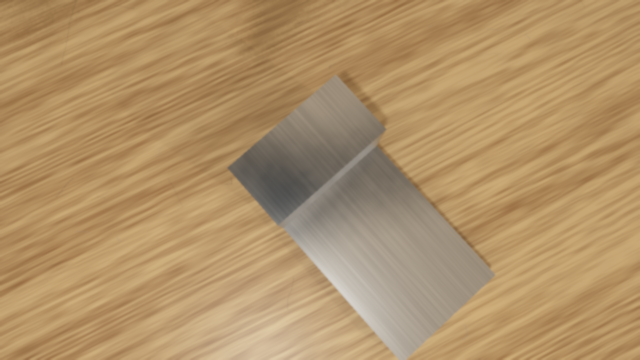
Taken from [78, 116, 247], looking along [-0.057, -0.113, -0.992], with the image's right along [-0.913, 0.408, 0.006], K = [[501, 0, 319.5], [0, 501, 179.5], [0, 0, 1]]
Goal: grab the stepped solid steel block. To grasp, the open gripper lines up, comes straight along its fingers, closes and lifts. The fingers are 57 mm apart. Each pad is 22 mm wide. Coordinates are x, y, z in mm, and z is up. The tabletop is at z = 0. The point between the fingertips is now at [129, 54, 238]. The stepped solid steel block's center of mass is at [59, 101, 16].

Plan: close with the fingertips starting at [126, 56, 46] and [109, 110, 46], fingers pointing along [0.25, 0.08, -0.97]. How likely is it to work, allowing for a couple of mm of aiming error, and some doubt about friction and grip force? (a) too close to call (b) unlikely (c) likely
b
